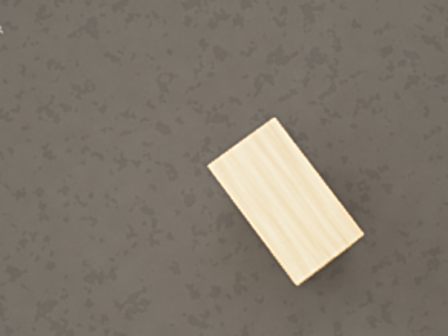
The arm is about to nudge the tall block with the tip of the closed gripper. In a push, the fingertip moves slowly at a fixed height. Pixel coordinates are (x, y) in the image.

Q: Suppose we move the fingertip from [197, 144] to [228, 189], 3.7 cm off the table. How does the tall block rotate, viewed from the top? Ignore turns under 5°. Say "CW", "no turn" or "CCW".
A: CCW
